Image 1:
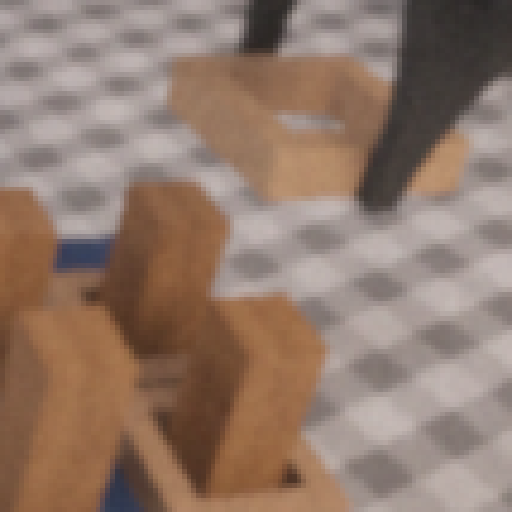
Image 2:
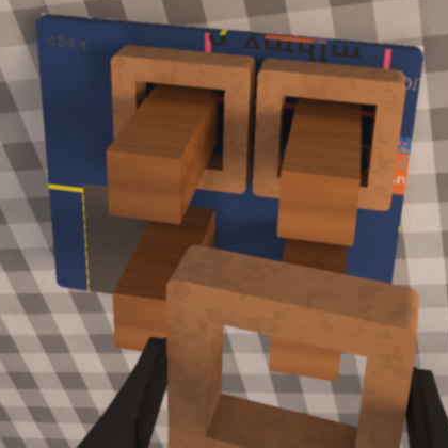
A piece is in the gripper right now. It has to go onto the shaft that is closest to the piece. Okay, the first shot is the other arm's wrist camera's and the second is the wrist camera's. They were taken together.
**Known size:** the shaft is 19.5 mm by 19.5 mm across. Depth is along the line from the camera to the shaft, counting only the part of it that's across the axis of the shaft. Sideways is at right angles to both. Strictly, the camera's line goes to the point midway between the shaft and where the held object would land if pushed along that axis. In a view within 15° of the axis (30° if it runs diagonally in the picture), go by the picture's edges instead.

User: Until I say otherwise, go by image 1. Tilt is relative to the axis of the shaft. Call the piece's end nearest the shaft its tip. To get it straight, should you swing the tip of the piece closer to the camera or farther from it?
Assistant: farther
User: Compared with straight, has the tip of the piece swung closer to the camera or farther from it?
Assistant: closer
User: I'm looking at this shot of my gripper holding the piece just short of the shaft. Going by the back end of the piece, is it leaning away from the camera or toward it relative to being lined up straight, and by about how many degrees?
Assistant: Away from the camera, 4°
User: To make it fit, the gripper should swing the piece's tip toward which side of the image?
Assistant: Left
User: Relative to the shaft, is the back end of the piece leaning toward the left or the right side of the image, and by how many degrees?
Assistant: Toward the left side, 4 degrees
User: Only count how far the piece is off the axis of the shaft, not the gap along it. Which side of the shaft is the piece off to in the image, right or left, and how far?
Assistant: Left, 4.8 mm
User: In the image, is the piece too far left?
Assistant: Yes
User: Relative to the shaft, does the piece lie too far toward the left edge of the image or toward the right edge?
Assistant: It lies too far toward the left edge.
